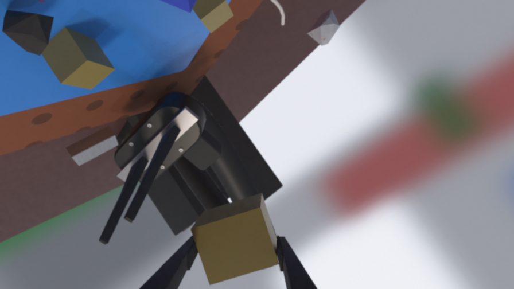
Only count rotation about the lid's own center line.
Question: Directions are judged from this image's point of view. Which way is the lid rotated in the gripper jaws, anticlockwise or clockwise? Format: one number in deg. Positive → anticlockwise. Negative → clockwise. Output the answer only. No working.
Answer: +18.8

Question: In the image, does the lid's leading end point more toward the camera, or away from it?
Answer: away

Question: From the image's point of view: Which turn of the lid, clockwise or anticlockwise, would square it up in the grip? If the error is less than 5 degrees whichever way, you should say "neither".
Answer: clockwise

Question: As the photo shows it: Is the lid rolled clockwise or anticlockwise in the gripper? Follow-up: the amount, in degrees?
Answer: 18.8 degrees anticlockwise
